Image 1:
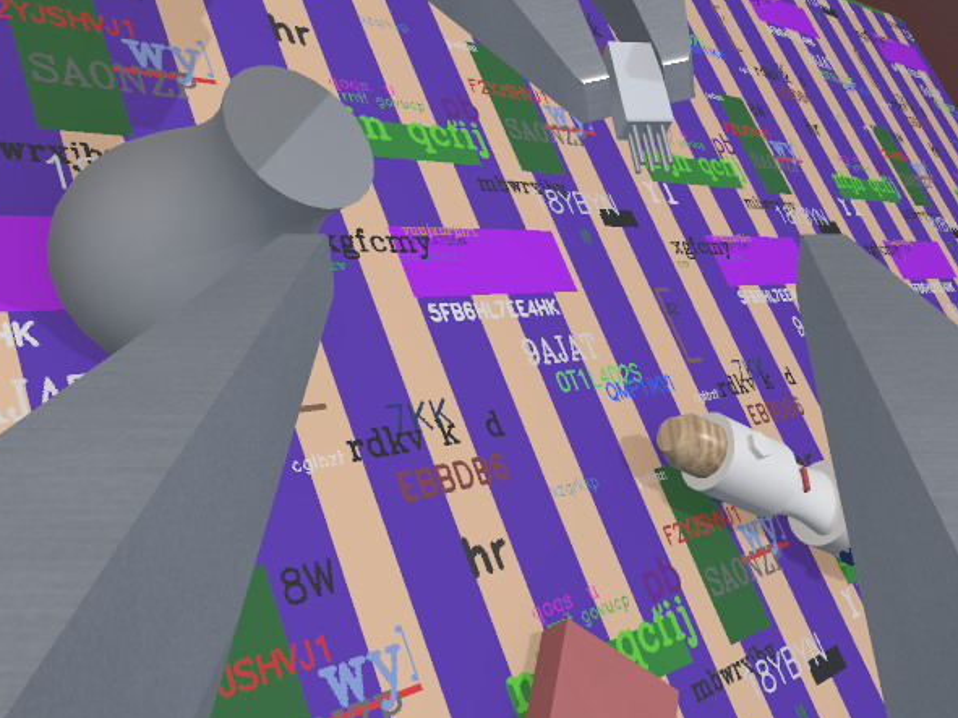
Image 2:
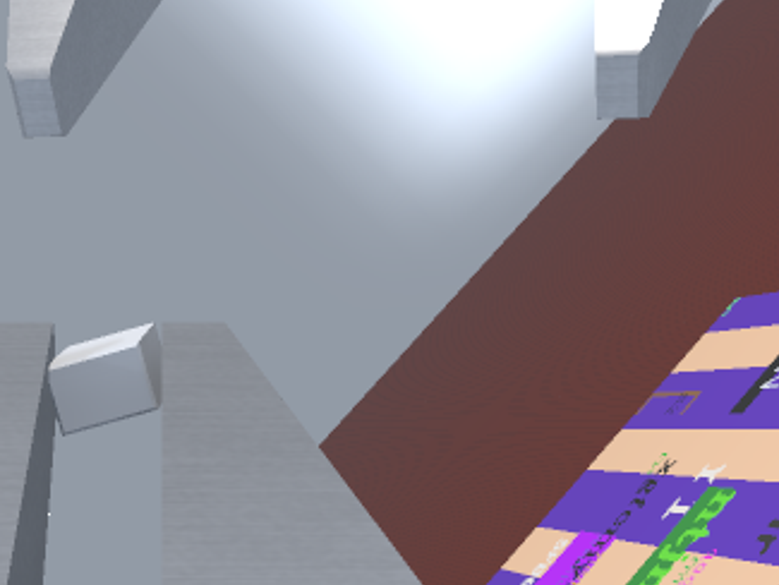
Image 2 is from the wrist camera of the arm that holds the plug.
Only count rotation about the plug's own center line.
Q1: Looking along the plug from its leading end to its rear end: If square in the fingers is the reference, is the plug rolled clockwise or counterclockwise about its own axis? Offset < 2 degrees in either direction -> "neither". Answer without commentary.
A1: Clockwise
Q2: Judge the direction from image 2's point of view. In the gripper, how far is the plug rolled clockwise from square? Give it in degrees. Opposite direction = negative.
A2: -16
